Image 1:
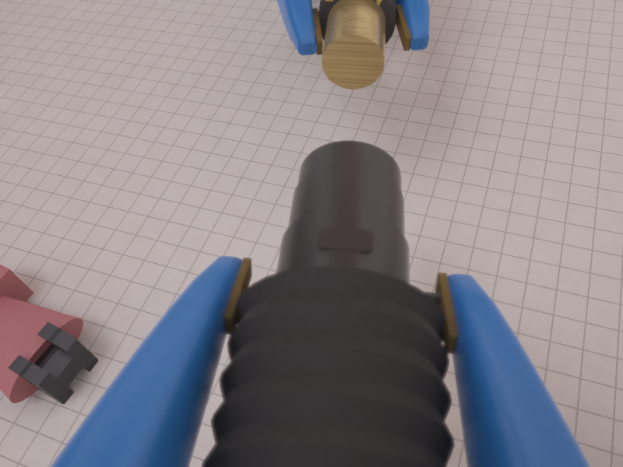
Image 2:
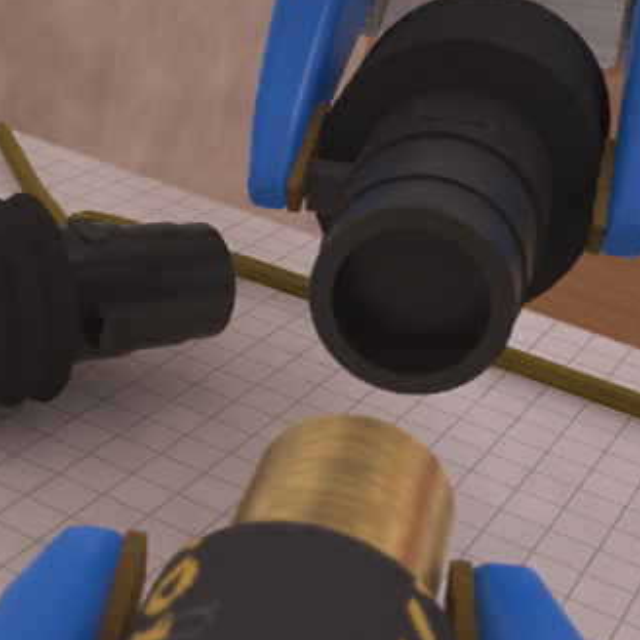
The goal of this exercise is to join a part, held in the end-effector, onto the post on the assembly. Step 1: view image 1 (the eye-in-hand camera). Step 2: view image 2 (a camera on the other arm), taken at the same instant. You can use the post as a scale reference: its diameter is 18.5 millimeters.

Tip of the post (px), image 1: (352, 63)
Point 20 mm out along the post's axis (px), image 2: (388, 400)
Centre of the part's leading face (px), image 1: (349, 177)
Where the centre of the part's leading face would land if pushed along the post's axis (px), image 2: (333, 510)
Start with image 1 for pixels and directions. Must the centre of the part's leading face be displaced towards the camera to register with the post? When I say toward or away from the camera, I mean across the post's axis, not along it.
Yes
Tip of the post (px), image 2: (352, 503)
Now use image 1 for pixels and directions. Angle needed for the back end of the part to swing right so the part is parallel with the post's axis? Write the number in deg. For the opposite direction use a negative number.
0
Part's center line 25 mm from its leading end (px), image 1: (343, 260)
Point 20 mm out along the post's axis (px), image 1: (349, 106)
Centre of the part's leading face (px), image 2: (409, 303)
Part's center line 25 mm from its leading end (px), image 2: (438, 227)
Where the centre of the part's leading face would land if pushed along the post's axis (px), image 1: (358, 66)
